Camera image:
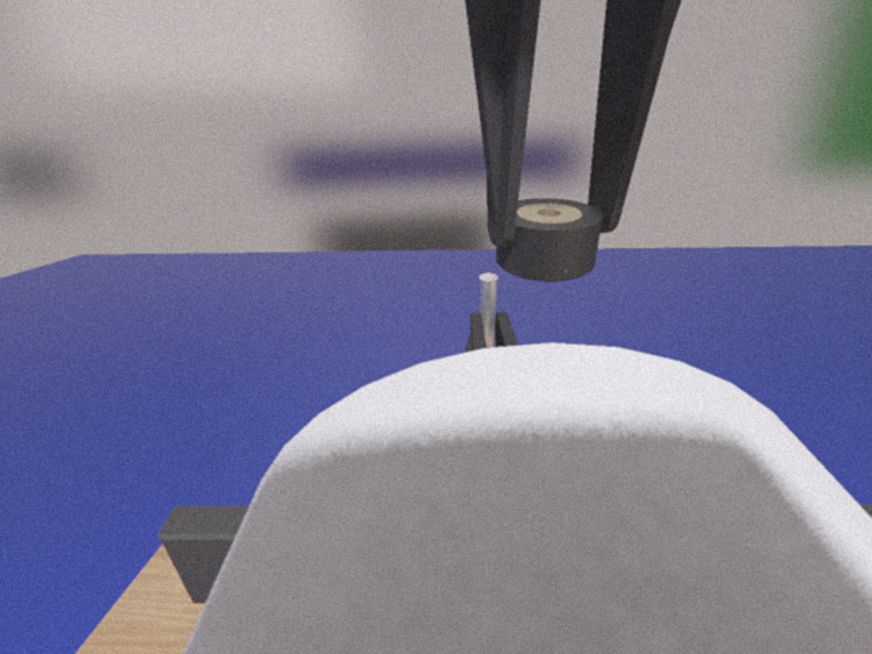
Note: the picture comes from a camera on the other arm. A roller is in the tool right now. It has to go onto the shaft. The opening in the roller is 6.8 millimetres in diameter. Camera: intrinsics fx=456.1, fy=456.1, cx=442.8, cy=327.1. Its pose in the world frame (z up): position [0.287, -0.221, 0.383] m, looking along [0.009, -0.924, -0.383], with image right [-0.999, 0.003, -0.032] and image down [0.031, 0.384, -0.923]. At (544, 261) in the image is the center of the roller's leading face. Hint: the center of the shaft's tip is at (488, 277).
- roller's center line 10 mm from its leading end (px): (547, 230)
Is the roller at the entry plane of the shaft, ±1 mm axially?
yes
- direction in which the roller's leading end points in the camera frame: [0.03, 0.85, 0.53]
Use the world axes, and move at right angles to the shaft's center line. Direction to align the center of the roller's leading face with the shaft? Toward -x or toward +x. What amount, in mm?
17.7 mm +x
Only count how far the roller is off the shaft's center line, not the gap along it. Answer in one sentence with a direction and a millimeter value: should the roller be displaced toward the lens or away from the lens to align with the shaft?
It should be displaced 11.5 mm toward the lens.
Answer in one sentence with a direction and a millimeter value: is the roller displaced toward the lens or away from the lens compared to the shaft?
It is displaced 11.5 mm away from the lens.
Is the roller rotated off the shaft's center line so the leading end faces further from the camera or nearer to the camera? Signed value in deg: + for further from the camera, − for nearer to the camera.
0
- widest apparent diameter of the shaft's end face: 18 px
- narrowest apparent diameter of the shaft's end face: 8 px
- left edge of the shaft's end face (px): (479, 276)
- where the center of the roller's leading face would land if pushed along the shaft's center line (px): (544, 264)
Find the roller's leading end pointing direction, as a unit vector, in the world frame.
[0.01, -0.16, -0.99]
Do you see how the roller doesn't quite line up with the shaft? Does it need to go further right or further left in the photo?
It needs to go further left.
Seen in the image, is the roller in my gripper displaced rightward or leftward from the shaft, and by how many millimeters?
Rightward, 16.0 mm
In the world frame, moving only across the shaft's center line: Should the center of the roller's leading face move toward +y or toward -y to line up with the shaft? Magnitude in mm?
8.5 mm +y
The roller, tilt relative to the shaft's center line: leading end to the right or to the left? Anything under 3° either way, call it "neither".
neither
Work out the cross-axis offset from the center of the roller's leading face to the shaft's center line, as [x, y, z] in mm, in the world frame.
[17.7, 8.5, -1.1]
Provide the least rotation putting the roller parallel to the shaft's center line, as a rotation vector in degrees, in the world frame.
[0, 0, 0]
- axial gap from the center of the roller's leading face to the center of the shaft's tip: 0.8 mm
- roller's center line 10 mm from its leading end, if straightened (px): (547, 230)
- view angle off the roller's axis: 67°
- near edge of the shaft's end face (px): (487, 281)
